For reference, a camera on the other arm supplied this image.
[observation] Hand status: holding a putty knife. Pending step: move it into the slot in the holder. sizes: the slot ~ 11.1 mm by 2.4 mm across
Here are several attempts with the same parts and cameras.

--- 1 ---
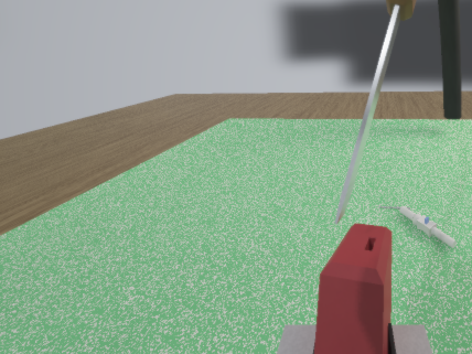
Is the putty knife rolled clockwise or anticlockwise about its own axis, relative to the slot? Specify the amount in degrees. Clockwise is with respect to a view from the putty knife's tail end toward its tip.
0°

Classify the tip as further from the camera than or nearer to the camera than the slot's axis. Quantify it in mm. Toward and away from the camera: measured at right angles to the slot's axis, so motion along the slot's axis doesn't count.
Nearer, 10.3 mm

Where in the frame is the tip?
(339, 218)

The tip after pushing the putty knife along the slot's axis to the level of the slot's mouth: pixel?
(337, 255)

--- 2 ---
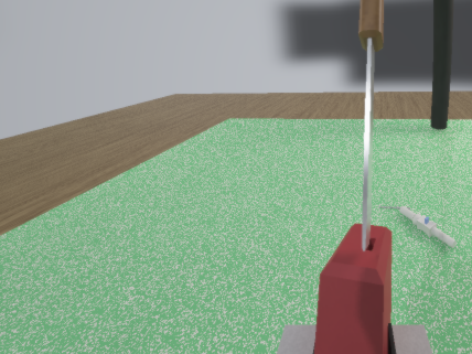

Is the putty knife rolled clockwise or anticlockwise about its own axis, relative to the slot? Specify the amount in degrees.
0°

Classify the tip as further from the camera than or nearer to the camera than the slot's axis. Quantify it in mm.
Nearer, 11.6 mm

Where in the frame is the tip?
(366, 246)

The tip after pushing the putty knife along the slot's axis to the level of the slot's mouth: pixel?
(365, 258)

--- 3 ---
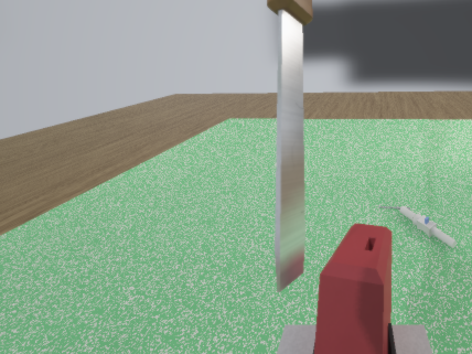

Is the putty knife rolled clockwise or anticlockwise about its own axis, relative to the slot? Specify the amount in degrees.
Clockwise, 11°

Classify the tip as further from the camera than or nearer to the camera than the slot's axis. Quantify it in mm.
Nearer, 26.8 mm

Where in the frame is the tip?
(291, 281)

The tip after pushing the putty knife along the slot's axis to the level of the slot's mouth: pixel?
(290, 287)

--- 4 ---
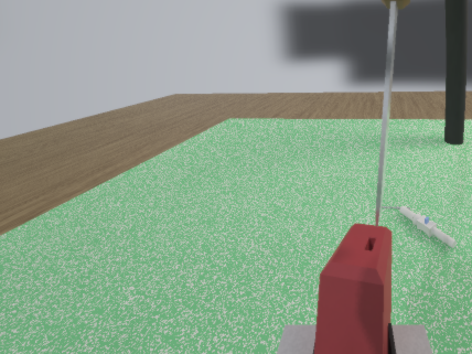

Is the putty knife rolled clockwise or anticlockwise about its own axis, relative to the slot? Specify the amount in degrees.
Clockwise, 1°

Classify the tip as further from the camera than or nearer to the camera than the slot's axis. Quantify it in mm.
Nearer, 2.8 mm

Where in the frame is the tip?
(378, 218)

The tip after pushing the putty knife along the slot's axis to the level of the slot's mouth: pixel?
(377, 247)

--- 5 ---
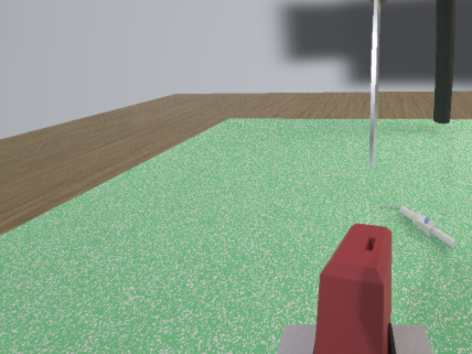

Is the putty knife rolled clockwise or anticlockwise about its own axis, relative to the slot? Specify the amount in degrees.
0°

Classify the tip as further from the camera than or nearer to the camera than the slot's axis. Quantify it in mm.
0.0 mm

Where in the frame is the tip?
(372, 167)

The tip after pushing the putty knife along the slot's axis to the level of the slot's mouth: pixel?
(370, 243)

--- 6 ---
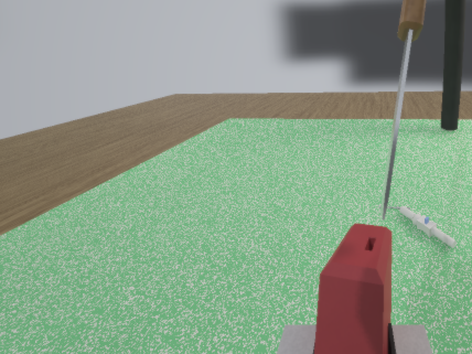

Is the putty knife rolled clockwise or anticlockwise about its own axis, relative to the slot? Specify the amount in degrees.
Anticlockwise, 9°

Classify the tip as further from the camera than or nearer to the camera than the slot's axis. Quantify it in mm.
Nearer, 1.4 mm

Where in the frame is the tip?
(382, 216)

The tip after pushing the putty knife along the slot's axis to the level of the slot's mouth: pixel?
(381, 245)

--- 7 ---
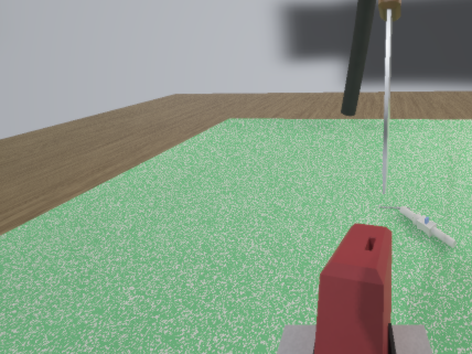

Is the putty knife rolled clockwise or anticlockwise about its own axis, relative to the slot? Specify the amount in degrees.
0°

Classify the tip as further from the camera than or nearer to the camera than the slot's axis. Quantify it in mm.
Further, 3.0 mm

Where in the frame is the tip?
(384, 191)

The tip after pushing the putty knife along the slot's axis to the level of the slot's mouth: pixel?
(383, 241)

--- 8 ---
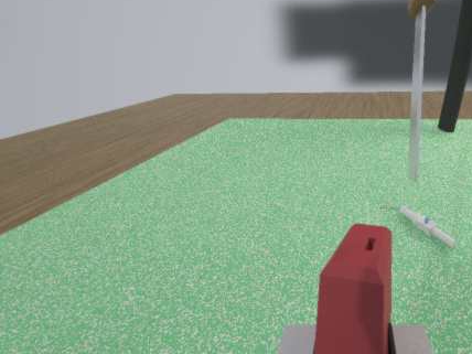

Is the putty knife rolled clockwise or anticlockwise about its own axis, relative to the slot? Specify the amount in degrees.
Anticlockwise, 13°

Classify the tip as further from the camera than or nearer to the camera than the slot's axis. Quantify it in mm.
Further, 6.1 mm

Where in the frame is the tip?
(412, 180)

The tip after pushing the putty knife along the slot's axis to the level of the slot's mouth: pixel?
(412, 241)
